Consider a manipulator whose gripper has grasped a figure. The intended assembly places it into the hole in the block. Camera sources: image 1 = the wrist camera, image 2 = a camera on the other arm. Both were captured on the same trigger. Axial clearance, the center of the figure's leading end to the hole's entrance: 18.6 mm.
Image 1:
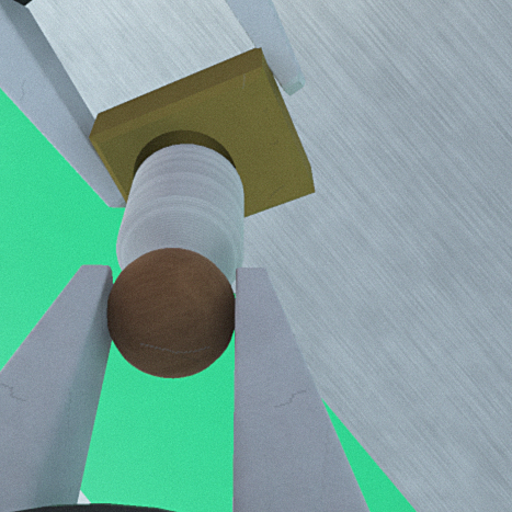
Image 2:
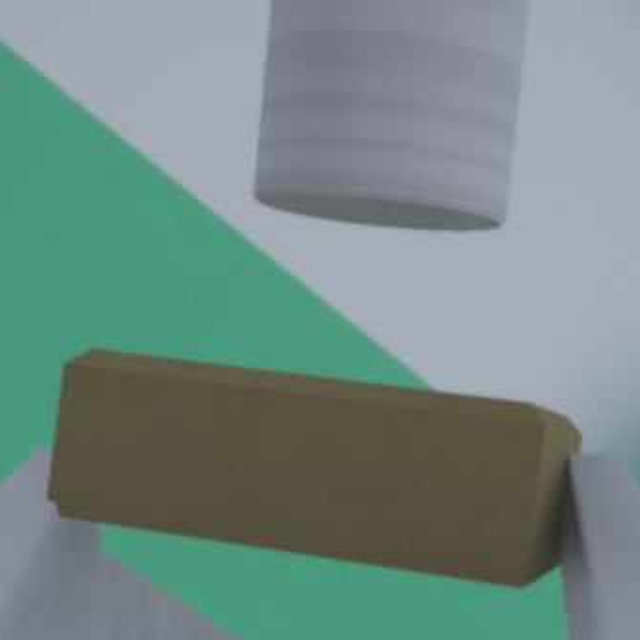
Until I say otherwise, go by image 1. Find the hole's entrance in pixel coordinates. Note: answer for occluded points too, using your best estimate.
[184, 177]
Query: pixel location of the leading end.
[187, 195]
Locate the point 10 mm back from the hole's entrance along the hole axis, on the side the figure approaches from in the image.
[182, 196]
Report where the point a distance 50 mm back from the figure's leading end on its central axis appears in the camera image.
[171, 314]
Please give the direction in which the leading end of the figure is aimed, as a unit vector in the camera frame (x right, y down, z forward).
[0.04, -0.51, 0.86]
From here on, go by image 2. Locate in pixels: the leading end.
[379, 214]
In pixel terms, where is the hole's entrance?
[399, 391]
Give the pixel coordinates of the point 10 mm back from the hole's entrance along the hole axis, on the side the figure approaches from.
[411, 301]
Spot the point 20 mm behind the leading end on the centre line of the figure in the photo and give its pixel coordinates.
[398, 26]
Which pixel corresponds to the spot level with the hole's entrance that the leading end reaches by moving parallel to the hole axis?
[356, 385]
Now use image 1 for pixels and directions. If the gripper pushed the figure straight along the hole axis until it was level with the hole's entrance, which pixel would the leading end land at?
[191, 160]
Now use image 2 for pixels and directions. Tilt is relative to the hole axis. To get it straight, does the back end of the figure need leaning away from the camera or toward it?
Away from the camera
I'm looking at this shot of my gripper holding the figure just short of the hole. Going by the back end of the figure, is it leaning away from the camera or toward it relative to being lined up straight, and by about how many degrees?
Toward the camera, 3°
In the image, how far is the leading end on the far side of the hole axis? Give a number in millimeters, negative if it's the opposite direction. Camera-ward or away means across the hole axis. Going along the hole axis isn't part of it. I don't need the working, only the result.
-3.0
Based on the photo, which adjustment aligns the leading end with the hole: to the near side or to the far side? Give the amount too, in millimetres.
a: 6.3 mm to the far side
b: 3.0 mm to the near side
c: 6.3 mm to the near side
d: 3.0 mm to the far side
d
